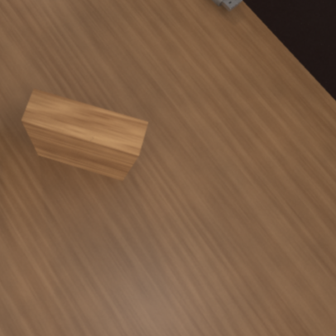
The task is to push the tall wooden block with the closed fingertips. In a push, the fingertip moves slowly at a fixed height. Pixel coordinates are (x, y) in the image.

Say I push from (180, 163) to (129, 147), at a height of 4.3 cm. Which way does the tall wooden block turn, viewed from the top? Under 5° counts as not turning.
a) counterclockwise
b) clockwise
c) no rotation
c
